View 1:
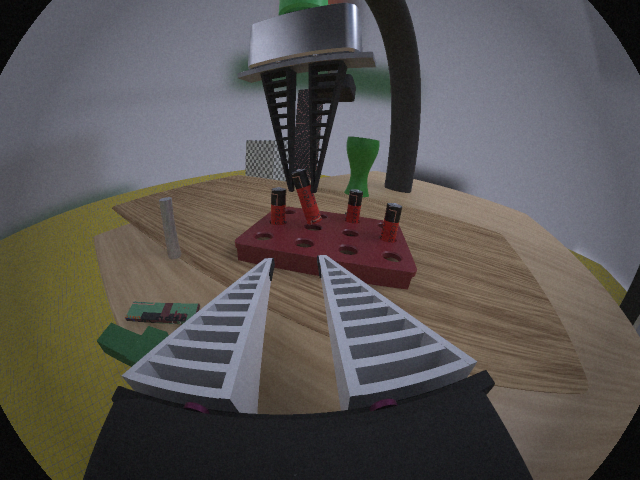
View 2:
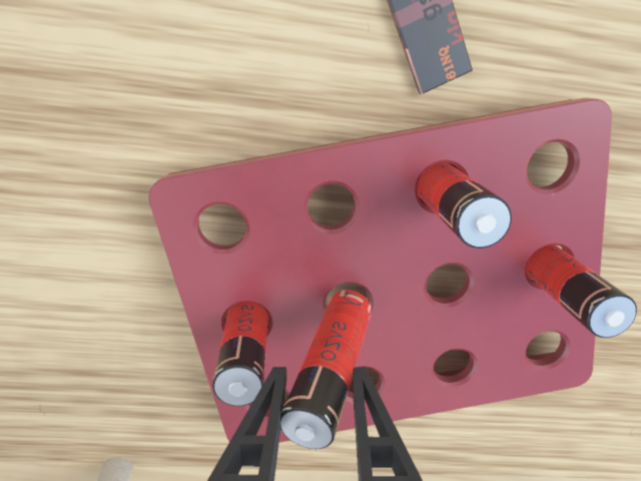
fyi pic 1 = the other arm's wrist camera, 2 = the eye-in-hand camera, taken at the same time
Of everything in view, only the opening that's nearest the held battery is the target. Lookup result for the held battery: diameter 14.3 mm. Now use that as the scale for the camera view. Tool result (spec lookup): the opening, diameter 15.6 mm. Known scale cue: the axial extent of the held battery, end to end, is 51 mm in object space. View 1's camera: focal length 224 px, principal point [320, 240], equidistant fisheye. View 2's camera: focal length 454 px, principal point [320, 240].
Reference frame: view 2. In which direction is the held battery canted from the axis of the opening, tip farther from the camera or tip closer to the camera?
closer
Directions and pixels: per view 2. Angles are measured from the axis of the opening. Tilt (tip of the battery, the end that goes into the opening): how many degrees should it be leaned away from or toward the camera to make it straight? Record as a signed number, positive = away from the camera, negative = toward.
3°
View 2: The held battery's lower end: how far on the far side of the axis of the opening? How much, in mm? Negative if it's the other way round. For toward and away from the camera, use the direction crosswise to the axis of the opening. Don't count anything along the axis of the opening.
-2
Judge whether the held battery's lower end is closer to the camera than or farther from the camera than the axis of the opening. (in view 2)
closer
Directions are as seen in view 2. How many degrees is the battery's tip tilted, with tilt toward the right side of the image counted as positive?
21°
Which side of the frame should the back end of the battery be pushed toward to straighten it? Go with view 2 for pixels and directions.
Right
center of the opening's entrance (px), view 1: [313, 227]
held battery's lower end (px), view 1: [314, 221]
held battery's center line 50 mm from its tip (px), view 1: [298, 171]
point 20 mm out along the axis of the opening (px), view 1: [315, 206]
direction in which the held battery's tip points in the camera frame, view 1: [0.28, 0.87, 0.41]
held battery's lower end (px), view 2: [350, 307]
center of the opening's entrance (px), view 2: [348, 304]
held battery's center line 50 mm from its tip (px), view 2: [305, 430]
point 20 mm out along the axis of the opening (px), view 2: [356, 337]
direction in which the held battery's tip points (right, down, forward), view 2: [0.27, -0.48, 0.84]
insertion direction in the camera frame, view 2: [-0.07, -0.37, 0.92]
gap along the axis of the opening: 5 mm
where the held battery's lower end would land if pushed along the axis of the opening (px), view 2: [348, 299]
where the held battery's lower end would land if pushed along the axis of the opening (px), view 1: [314, 226]
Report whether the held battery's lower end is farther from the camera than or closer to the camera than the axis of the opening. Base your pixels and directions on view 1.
farther
